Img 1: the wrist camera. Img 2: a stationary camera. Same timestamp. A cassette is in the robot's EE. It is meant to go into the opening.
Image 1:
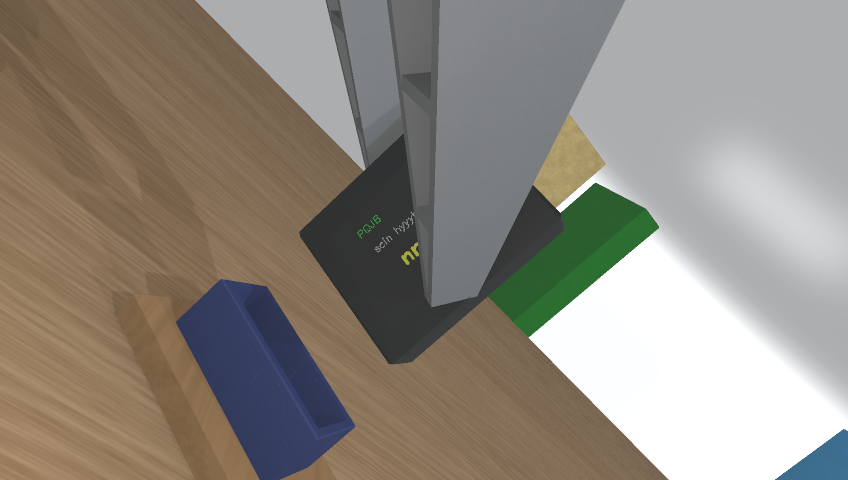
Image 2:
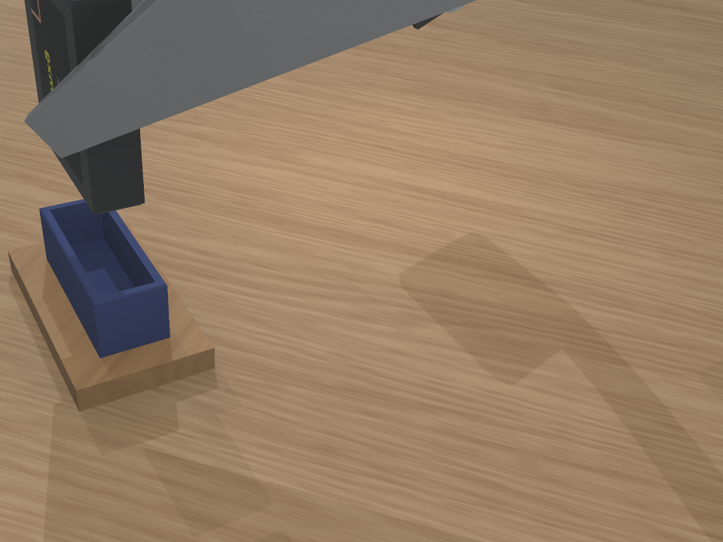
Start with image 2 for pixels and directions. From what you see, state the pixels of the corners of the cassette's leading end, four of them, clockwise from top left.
x=47, y=140, x=88, y=132, x=140, y=204, x=96, y=214

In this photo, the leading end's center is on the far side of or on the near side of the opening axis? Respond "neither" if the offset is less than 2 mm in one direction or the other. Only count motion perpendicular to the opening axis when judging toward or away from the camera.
neither

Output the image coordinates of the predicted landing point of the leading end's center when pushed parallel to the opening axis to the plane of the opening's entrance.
x=99, y=242

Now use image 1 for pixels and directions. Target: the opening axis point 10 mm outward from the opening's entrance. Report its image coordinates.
x=316, y=327

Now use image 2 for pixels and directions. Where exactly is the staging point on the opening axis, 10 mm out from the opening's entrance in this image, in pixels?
x=96, y=212

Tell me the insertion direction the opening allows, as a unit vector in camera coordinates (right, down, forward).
[-0.09, 0.81, 0.59]

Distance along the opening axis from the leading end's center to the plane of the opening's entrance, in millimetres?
22.2 mm

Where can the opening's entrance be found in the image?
x=100, y=244

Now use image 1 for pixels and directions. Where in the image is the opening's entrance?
x=289, y=352

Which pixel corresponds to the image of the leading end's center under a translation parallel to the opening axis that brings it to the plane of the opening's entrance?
x=290, y=354

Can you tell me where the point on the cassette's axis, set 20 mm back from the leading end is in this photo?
x=409, y=246

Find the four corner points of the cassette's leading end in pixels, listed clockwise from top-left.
x=300, y=237, x=321, y=244, x=405, y=361, x=388, y=363

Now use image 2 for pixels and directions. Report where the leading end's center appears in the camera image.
x=91, y=170

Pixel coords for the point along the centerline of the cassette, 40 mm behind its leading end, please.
x=75, y=18

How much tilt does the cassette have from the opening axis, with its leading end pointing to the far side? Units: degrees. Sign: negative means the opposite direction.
0

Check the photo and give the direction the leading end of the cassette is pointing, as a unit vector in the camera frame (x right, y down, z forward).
[-0.09, 0.81, 0.59]

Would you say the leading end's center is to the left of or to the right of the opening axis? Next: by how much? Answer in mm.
left, 0.1 mm

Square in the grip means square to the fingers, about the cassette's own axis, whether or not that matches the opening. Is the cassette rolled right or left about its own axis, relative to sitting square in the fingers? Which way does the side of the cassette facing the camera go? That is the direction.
right

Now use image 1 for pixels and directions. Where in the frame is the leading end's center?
x=352, y=298
